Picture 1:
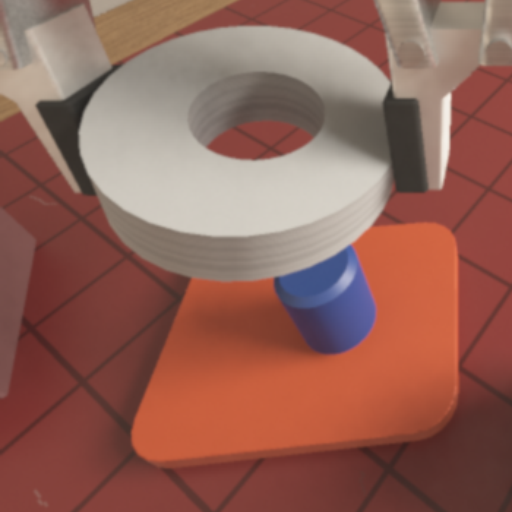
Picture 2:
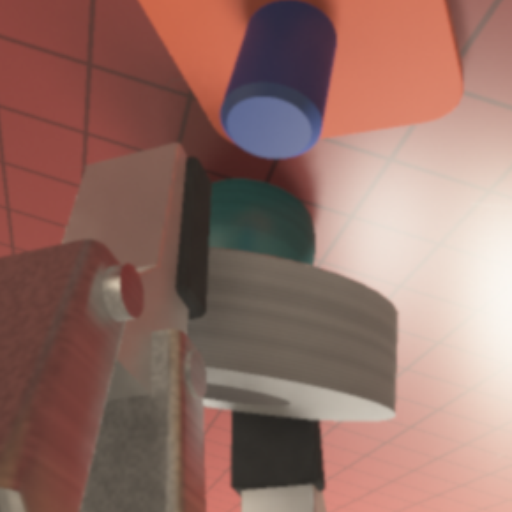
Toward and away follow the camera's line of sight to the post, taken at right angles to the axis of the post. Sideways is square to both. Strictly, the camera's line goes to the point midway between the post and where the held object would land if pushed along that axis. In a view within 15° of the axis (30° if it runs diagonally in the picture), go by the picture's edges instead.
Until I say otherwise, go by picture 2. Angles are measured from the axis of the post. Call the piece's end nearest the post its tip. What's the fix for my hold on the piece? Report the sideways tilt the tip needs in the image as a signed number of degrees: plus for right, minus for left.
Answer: 6.1°

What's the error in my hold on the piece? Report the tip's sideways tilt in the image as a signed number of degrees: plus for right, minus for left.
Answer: -6.1°

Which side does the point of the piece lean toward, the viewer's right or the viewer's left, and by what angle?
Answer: The viewer's left, 6.1°

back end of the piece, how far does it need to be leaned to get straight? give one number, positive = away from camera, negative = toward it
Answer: -14.5°

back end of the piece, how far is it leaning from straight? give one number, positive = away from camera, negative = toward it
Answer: +14.5°

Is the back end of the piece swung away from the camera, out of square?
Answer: Yes
